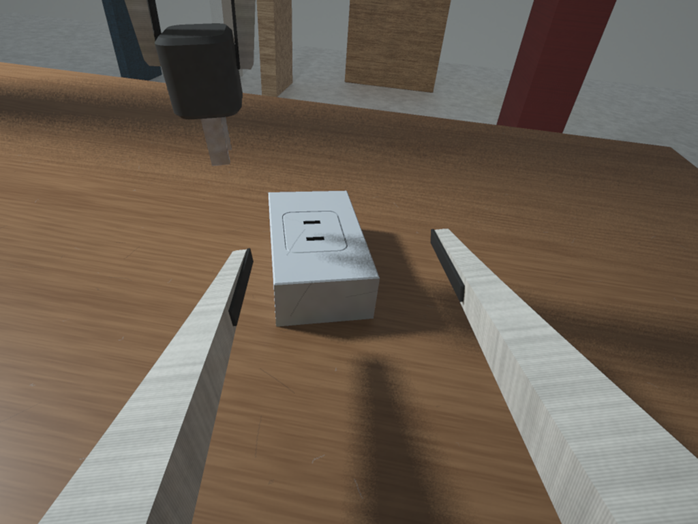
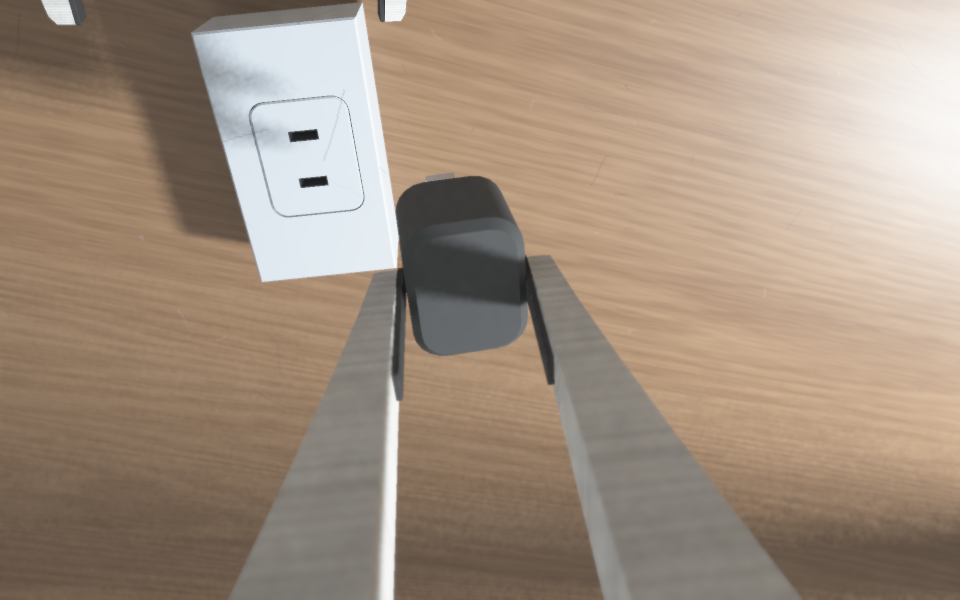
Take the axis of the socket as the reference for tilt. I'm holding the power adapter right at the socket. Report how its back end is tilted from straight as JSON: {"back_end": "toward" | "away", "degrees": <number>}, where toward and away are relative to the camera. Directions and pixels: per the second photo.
{"back_end": "toward", "degrees": 2}

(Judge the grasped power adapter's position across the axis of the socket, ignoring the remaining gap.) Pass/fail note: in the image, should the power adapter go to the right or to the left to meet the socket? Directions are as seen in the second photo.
To the left

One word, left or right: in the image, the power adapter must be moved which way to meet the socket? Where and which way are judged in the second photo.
left

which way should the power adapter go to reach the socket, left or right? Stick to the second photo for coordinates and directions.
left

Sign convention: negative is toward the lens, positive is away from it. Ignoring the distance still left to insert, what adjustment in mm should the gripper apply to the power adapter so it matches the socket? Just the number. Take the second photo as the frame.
8.3

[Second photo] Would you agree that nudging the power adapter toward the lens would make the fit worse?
Yes

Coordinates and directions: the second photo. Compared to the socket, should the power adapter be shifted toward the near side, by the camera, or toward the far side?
Toward the far side, 8.3 mm.

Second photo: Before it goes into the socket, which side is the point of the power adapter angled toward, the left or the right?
It's angled toward the left.

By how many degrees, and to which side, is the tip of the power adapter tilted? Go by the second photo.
5° to the left
